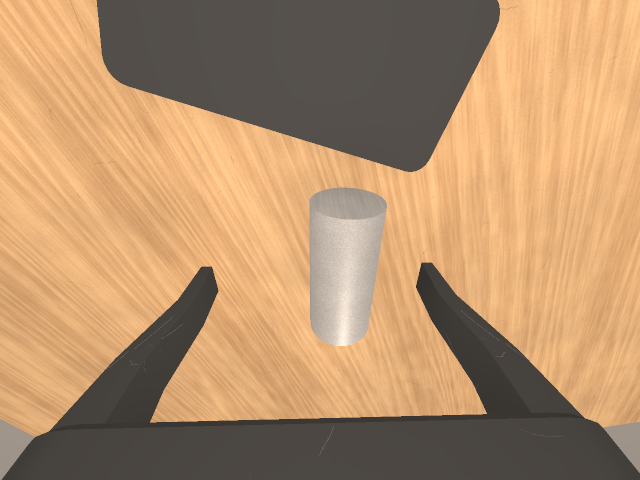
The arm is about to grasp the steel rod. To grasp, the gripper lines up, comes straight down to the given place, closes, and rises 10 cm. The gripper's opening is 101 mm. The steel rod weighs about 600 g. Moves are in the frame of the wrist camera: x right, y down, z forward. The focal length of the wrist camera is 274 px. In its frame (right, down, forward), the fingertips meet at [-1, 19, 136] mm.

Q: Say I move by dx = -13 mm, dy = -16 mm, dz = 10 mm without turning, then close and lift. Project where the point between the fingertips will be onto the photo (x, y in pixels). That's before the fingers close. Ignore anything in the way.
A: [292, 244]

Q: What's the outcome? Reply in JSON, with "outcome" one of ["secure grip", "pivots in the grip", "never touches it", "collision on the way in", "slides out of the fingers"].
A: {"outcome": "secure grip"}
